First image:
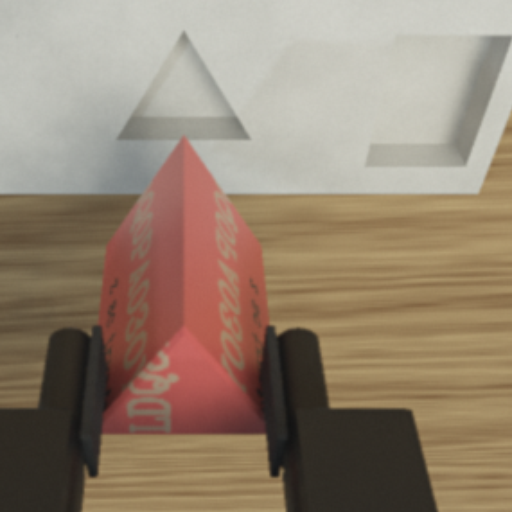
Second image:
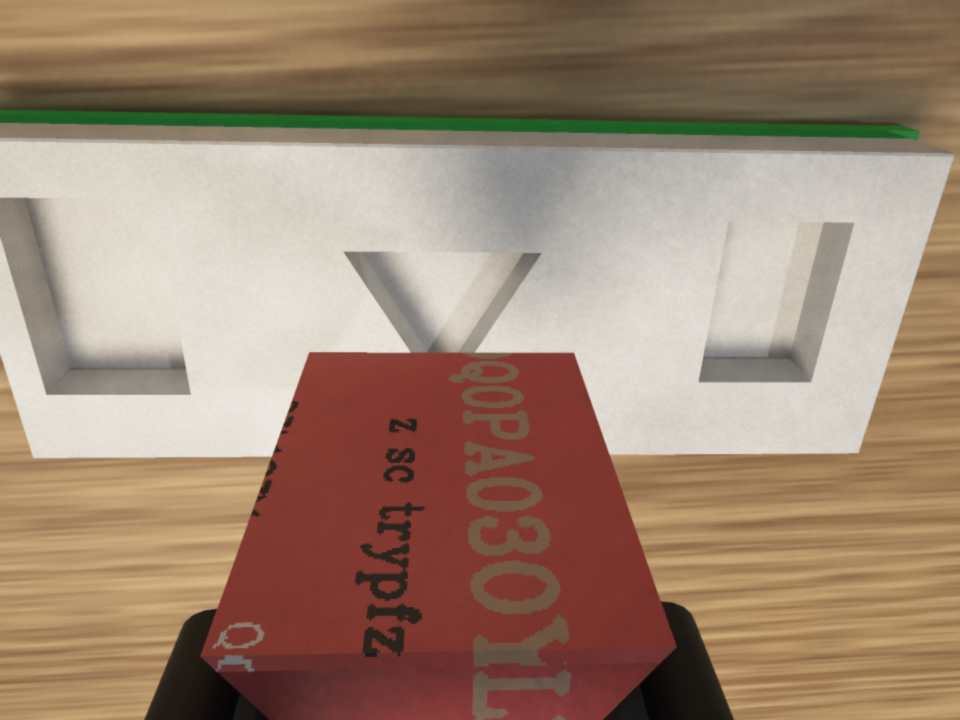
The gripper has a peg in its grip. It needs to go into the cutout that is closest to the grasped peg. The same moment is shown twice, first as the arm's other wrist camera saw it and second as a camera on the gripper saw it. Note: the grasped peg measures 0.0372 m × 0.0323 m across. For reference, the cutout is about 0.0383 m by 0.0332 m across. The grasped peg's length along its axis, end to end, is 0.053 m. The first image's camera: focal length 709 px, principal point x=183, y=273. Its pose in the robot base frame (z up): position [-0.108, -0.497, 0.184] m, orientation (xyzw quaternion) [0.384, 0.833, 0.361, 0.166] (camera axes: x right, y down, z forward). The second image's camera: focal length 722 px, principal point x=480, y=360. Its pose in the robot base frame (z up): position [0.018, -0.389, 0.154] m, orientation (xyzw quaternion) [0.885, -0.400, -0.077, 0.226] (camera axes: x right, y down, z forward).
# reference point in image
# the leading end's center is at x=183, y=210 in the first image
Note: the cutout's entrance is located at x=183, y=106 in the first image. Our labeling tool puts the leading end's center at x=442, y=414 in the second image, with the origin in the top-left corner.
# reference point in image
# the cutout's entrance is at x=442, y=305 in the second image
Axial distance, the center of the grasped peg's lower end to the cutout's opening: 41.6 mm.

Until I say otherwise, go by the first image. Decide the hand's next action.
It's lined up and straight, so slide it straight in.
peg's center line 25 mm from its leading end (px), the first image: x=183, y=290
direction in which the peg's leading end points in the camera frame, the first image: [0.00, -0.72, 0.69]
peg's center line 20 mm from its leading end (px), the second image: x=442, y=500
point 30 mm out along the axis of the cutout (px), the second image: x=442, y=377
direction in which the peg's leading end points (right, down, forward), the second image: [-0.04, -0.47, 0.88]
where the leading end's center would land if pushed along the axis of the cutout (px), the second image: x=442, y=304
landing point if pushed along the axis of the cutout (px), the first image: x=183, y=107
